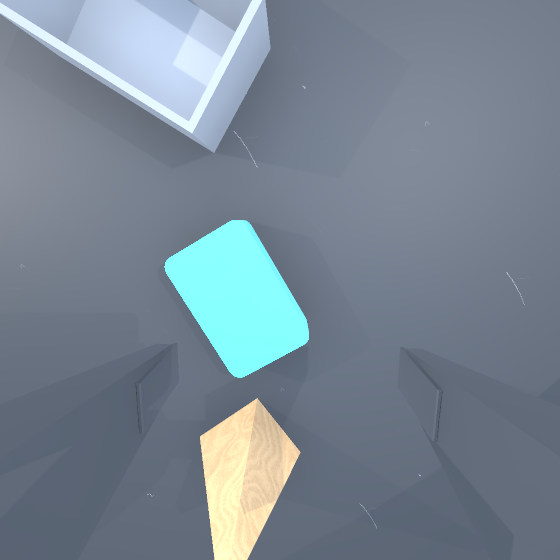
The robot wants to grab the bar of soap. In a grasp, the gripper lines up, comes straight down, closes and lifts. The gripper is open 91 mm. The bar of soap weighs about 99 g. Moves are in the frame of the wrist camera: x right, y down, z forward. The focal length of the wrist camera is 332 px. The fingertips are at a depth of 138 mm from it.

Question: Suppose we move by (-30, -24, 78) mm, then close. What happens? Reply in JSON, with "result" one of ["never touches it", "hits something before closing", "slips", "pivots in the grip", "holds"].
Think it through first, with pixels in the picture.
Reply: Open fingertips: (169, 295) and (309, 297)
Their height above the table: 12 mm
Way in: clear.
The fingers overlap it by 14 mm from their tips.
Width at the pads: 74 mm
Once gripped, the pads press on it about 20° from head-on.
Weight: about 99 g
Center of mass: (240, 297), 1 mm horizontally from the middle of where it's gripped
The pads can hold that.
Answer: {"result": "holds"}
